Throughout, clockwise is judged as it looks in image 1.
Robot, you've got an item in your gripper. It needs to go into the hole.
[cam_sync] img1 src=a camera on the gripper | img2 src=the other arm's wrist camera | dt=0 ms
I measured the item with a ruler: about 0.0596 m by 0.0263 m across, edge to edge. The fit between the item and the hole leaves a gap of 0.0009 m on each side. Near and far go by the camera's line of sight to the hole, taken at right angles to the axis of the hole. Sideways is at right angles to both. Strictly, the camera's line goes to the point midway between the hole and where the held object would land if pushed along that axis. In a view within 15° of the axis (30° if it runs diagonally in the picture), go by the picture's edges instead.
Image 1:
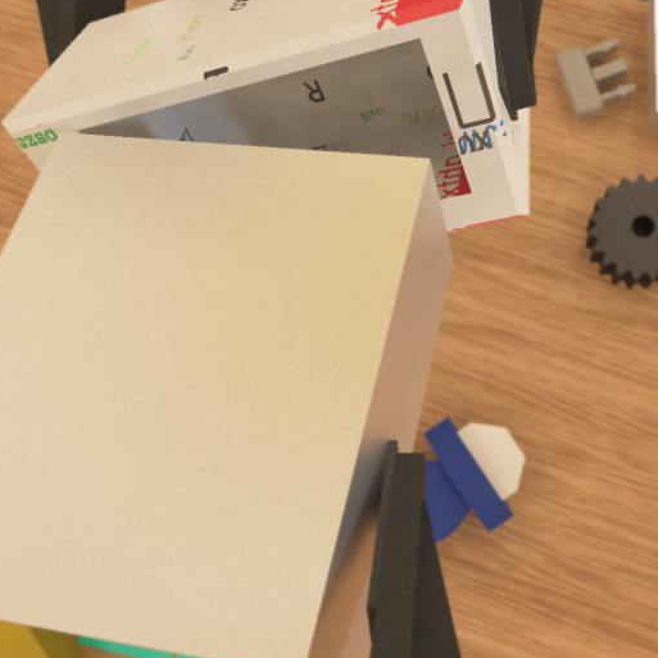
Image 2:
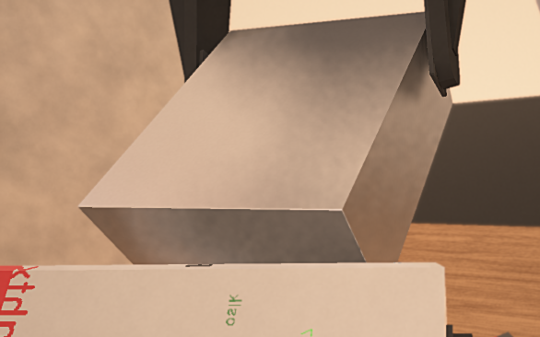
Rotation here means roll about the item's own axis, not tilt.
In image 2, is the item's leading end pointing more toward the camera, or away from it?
toward
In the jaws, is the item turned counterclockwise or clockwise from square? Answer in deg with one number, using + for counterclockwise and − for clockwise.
7
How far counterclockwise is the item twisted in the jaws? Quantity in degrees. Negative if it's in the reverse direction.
7
